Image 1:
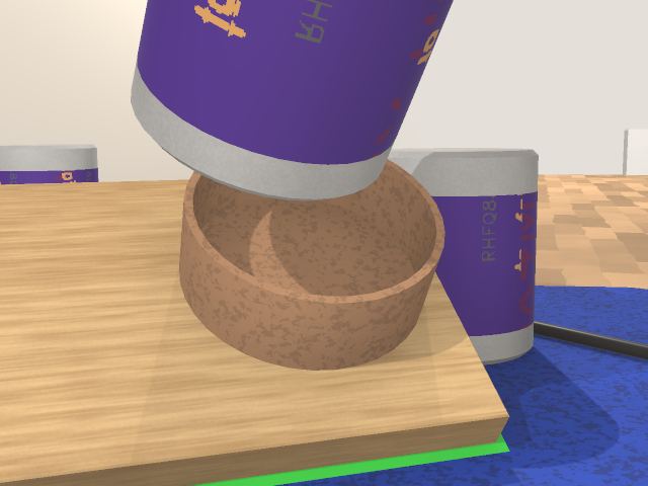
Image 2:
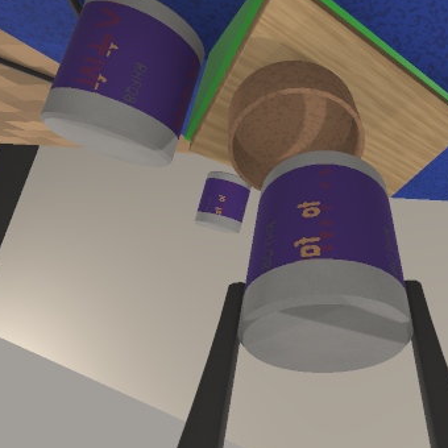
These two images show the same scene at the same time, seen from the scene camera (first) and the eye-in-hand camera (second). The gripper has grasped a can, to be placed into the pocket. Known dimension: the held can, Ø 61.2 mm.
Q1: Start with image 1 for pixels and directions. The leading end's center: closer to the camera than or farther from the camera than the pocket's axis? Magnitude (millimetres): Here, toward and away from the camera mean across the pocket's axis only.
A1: 0.0 mm

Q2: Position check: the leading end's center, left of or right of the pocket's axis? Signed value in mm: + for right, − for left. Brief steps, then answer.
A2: Leading end at x=260, y=127, pocket at x=316, y=208
Gap along the axis ≈ 21.0 mm
Pushed straight in, it lands at x=250, y=197
Its miss has a component of 67.1 px left
Scale that way ≈ 3.94 px/mm
Offset = 67.1 / 3.94 = 17.0 mm
Answer: -17.0

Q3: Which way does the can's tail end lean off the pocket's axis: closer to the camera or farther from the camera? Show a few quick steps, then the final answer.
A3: If it were straight, the can would be seen about 57° from end-on
It's seen about 62° from end-on
Its tail end leans 62 - 57 = 5° farther from the camera, so its leading end points closer to the camera
Answer: Farther

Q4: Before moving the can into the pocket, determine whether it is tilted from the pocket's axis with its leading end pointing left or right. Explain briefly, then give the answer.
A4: Leading end at x=260, y=127
30 mm back along its center line: x=295, y=9
If it were straight, that would be at x=276, y=9
The difference has a component of 18.7 px right
At about 4.69 px/mm, that's 18.7 / 4.69 = 4.0 mm
Its tail end leans asin(4.0 / 30) = 8° that way, so its leading end points left
Answer: Left

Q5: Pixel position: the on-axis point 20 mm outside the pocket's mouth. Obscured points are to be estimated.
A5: x=330, y=143

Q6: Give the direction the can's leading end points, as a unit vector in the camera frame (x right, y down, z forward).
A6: [-0.30, 0.77, 0.57]

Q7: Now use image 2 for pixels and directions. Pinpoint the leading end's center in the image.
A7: x=324, y=199

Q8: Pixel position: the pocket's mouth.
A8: x=298, y=151

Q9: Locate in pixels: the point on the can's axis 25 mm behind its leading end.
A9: x=324, y=239

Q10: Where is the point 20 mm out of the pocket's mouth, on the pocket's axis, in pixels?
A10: x=303, y=179

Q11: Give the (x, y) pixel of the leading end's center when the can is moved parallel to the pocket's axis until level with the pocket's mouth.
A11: x=318, y=170

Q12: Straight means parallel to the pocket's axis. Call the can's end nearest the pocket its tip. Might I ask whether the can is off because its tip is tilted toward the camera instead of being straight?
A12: No

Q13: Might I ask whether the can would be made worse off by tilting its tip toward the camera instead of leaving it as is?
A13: No
